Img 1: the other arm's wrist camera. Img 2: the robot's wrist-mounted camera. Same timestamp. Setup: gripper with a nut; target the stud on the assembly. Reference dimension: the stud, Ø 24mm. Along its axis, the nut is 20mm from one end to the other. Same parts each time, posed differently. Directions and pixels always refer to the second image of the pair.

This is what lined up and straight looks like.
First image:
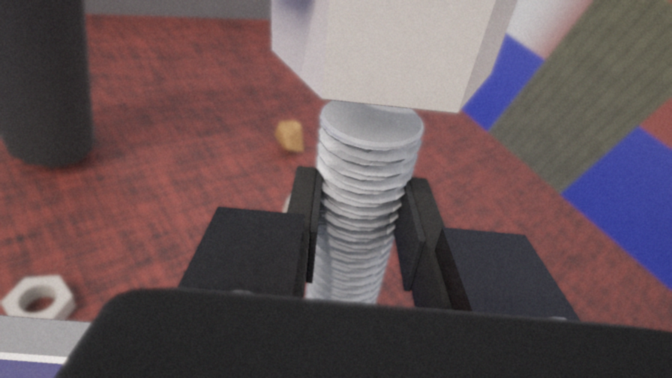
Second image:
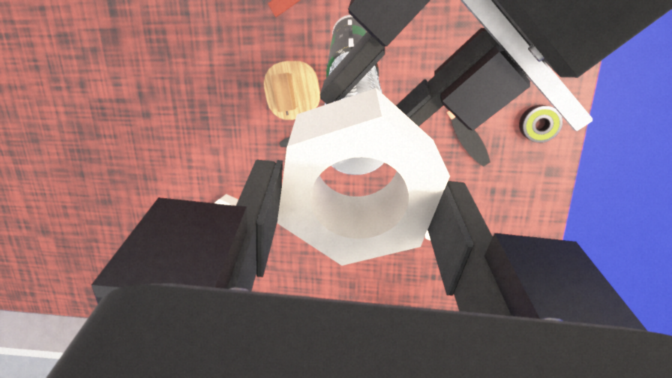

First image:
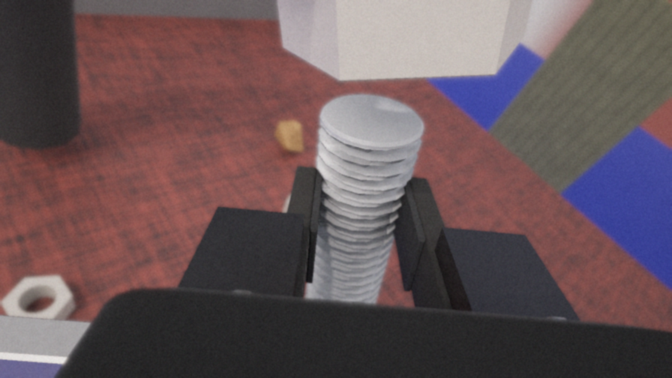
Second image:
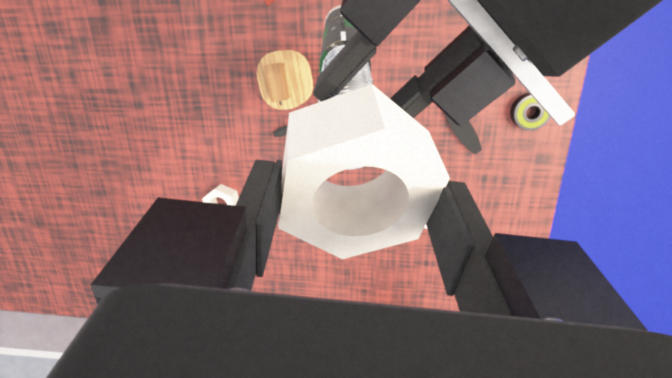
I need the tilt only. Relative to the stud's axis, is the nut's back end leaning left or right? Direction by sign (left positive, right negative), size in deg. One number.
-4

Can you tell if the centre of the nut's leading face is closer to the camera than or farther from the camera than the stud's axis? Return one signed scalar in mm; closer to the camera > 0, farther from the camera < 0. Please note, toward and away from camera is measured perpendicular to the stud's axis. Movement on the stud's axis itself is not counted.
4.1

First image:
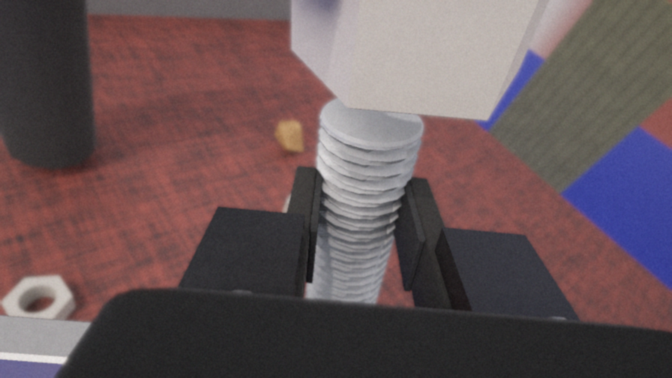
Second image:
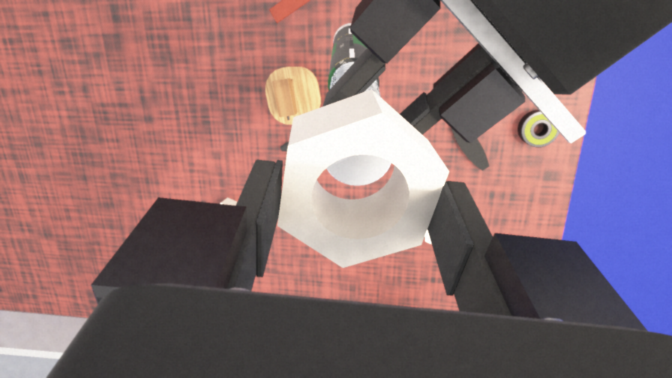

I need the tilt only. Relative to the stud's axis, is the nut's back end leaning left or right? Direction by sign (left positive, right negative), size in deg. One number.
-4

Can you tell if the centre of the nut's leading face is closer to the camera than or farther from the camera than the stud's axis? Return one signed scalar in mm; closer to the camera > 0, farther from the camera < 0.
4.5

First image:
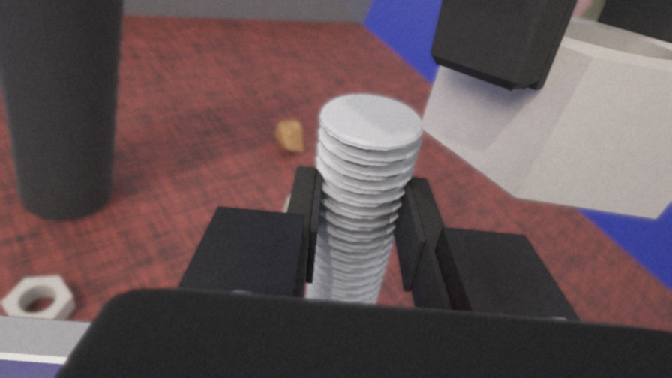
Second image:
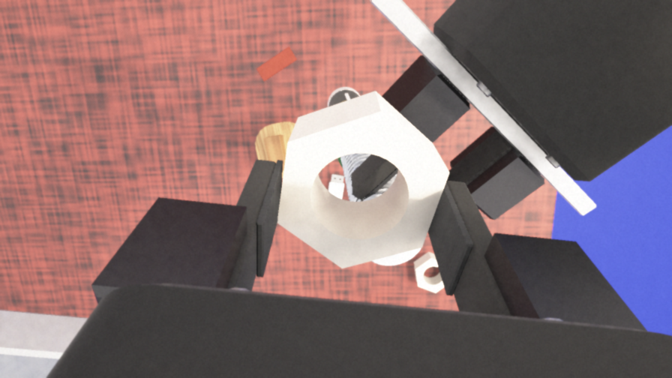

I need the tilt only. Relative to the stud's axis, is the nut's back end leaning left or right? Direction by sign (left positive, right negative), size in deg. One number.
5

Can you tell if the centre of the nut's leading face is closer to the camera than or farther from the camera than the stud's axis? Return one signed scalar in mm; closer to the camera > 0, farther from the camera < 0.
32.2
